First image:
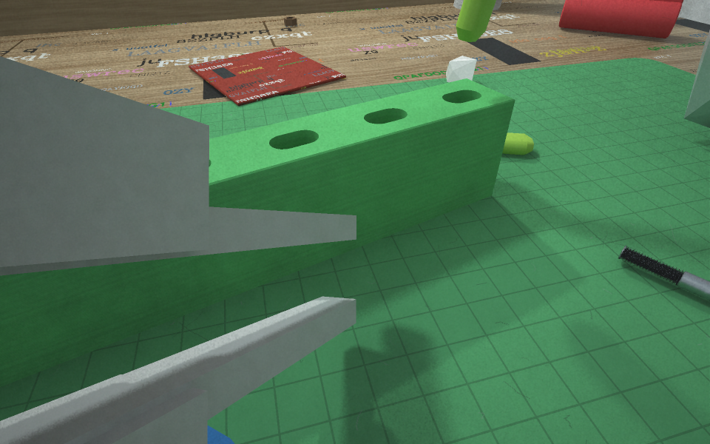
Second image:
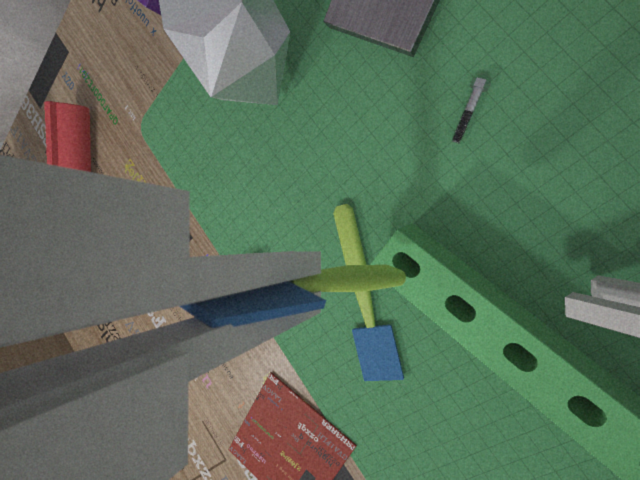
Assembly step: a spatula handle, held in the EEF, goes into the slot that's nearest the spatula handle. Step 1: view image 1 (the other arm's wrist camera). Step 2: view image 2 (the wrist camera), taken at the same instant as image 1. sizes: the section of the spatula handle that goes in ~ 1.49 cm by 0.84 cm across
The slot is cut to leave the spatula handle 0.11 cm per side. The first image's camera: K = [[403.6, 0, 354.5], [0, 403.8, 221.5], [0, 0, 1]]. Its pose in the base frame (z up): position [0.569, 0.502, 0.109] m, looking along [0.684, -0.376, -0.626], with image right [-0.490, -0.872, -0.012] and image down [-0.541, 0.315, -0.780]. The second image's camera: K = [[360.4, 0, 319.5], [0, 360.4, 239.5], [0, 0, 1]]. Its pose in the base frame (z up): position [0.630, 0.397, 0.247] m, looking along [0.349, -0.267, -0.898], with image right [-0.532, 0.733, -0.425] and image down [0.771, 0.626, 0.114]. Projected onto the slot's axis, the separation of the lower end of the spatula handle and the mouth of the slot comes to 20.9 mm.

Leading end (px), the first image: [467, 39]
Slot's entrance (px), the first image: [461, 96]
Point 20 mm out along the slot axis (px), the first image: [470, 43]
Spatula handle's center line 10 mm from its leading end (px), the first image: [476, 10]
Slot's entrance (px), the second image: [406, 264]
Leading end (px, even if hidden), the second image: [394, 275]
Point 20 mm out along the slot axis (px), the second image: [397, 271]
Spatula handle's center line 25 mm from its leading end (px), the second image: [374, 276]
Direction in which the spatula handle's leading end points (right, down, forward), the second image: [0.54, 0.05, 0.84]
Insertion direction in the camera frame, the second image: [0.42, -0.11, 0.90]
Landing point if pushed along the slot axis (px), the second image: [403, 267]
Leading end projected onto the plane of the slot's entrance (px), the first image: [458, 94]
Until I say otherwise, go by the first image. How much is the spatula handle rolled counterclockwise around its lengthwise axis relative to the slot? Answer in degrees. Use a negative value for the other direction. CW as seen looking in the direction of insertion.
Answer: 21
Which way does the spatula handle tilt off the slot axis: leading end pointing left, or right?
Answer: Left
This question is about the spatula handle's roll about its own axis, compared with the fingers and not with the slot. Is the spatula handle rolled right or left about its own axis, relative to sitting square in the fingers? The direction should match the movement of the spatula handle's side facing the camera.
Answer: Left
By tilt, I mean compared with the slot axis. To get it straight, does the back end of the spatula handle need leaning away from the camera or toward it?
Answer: Toward the camera
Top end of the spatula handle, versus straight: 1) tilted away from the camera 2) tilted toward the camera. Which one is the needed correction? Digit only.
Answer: 2
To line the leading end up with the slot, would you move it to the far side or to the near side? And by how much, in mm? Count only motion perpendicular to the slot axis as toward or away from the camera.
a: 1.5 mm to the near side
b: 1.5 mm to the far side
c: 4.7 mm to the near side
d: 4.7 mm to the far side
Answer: a
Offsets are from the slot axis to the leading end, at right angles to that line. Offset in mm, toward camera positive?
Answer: -1.5 mm
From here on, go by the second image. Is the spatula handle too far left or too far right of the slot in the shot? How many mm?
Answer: Left, 1.3 mm
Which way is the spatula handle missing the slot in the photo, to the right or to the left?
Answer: It's missing it to the left.
